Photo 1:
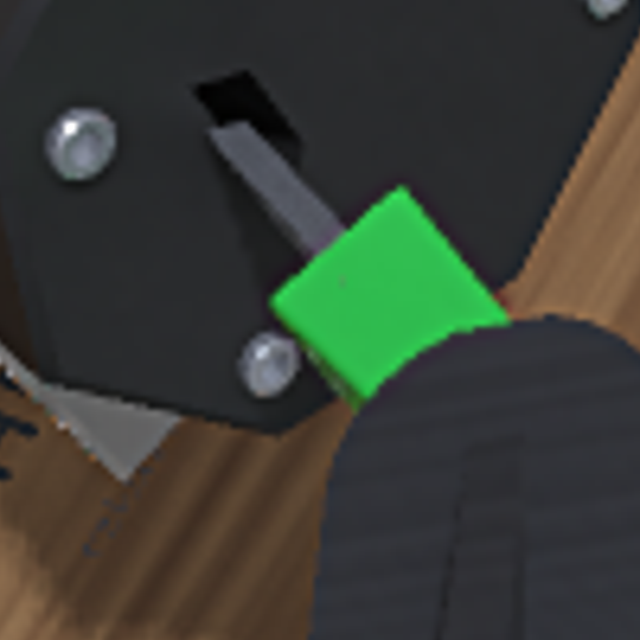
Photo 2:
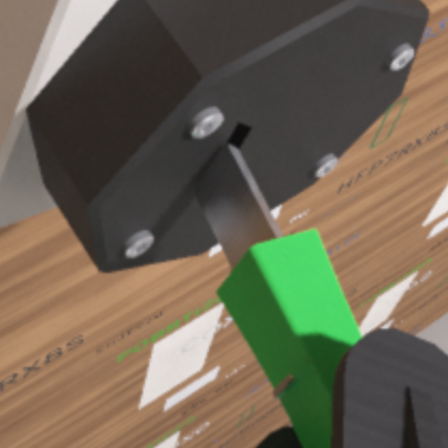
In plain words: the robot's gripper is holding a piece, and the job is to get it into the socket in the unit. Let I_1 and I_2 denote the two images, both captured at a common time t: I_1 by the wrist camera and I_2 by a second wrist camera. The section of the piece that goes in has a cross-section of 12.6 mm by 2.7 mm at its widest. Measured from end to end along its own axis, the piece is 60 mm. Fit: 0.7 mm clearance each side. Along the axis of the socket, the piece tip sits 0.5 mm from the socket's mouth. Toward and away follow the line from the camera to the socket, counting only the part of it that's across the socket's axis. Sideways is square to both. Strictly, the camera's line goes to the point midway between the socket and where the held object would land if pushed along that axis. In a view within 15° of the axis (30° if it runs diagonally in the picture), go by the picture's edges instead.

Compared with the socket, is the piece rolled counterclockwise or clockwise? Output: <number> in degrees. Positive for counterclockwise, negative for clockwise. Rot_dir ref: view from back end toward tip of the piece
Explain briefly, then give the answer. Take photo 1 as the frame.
Across its tip, its midline runs from (241, 177) to (269, 154)
Matched to the socket, that would run from (241, 177) to (268, 154)
So it's rolled about 1° clockwise
Answer: -1
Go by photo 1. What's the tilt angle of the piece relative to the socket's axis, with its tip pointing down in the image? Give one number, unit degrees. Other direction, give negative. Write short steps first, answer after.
Tip at (255, 165)
20 mm back along its center line: (400, 325)
If it were straight, that would be at (427, 287)
The difference has a component of 46.2 px down in the image
At about 15.44 px/mm, that's 46.2 / 15.44 = 3.0 mm
Its back end leans asin(3.0 / 20) = 9° that way, so its tip points up in the image
Answer: -9
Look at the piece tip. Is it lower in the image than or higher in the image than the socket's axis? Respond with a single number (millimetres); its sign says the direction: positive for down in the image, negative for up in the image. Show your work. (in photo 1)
Tip at (255, 165), socket at (257, 129)
Gap along the axis ≈ 0.5 mm
Pushed straight in, it lands at (251, 162)
Its miss has a component of 31.6 px down in the image
Scale that way ≈ 14.05 px/mm
Offset = 31.6 / 14.05 = 2.2 mm
Answer: 2.2
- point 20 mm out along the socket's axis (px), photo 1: (429, 247)
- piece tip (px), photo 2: (217, 165)
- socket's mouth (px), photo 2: (229, 151)
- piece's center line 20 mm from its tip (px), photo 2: (277, 284)
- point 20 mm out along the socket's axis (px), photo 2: (309, 259)
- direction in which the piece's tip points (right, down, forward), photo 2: [-0.48, -0.76, 0.45]
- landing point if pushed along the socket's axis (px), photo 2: (215, 162)
